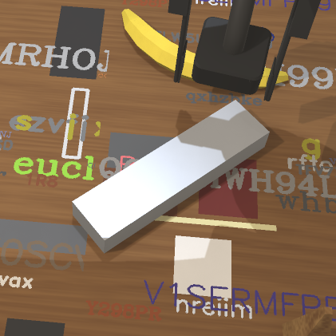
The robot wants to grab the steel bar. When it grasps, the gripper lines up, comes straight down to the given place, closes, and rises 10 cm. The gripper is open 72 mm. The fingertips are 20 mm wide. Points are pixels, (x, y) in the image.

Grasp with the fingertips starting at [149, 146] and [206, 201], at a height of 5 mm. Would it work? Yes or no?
Yes
